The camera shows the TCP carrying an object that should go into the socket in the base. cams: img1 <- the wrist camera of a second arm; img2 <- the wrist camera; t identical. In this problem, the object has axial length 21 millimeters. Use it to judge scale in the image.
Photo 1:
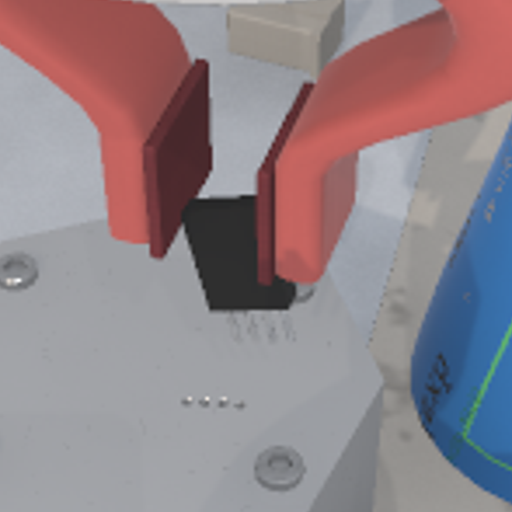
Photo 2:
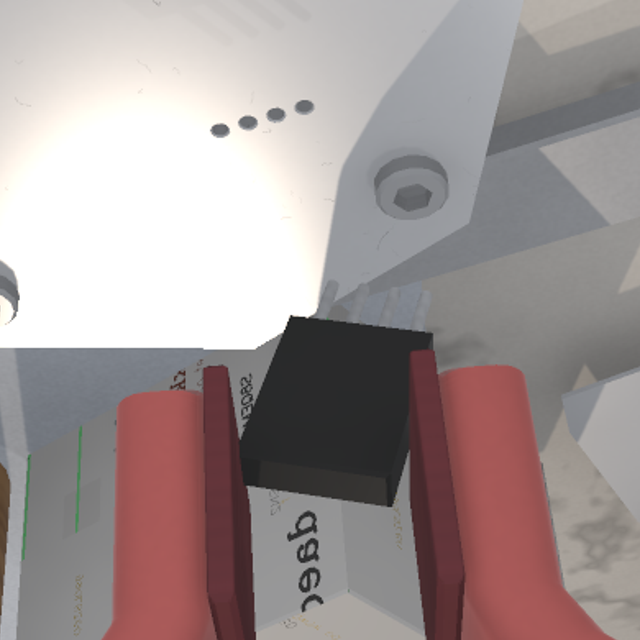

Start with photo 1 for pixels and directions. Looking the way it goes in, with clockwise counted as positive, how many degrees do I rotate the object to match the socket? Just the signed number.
-12.9

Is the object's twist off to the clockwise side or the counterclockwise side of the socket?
clockwise

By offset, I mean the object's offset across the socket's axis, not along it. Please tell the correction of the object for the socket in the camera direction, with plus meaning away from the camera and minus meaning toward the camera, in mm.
+5.0 mm

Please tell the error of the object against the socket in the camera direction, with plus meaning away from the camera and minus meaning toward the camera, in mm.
-5.0 mm

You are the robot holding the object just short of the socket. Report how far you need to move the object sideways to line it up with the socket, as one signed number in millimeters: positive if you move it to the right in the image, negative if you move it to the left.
-7.2 mm

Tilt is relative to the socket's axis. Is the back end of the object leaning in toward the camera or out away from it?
away

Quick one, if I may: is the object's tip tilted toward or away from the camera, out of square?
Toward

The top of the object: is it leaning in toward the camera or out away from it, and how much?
Out away from the camera, 14.8 degrees

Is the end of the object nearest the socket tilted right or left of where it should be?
right
